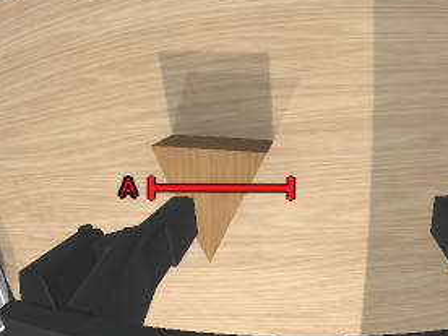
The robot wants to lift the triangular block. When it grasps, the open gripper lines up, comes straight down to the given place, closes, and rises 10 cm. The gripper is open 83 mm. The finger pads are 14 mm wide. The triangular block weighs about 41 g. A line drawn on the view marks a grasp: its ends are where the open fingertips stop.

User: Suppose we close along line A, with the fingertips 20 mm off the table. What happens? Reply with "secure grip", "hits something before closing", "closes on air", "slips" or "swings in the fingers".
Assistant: secure grip
